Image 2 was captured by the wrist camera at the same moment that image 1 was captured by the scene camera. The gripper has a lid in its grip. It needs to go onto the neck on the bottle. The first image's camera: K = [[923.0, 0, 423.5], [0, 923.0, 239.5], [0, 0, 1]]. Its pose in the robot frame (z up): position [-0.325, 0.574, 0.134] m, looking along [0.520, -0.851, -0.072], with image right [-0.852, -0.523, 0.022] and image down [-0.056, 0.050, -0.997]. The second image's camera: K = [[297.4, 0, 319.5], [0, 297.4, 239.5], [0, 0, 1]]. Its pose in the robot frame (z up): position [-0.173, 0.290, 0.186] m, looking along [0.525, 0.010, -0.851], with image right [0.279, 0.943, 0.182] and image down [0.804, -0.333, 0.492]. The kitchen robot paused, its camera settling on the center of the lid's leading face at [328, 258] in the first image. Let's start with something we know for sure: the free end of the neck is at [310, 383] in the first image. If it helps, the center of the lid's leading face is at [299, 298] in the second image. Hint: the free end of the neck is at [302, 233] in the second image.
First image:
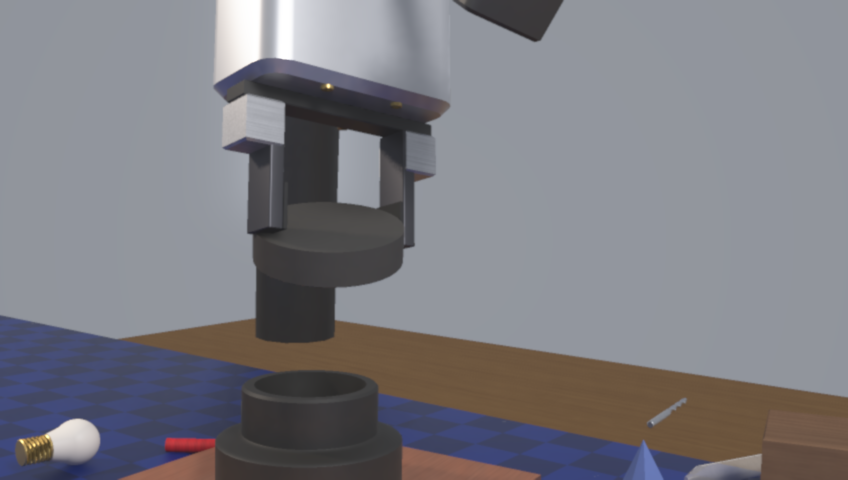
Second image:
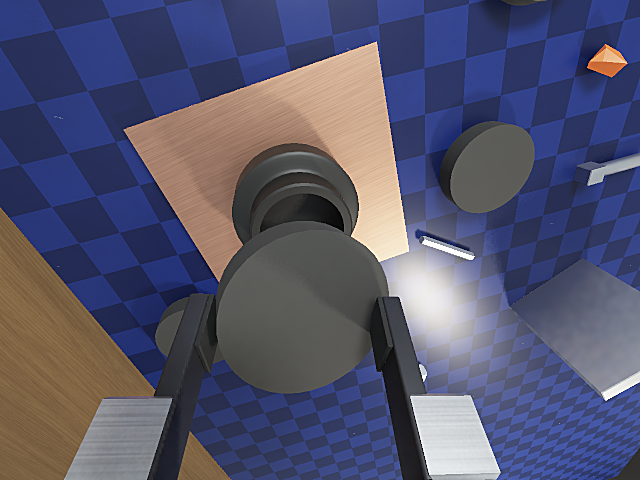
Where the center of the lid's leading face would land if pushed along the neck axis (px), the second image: [287, 235]
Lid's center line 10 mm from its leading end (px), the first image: [328, 235]
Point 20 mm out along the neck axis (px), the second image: [308, 253]
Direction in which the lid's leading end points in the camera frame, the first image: [-0.05, 0.94, 0.34]

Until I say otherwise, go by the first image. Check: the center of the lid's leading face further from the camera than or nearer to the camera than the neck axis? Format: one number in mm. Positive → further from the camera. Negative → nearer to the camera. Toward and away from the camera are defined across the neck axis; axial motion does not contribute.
4.8
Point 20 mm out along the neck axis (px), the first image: [311, 334]

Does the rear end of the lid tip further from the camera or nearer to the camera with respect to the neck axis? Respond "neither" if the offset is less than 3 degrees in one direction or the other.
Nearer
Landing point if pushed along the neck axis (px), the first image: [326, 381]
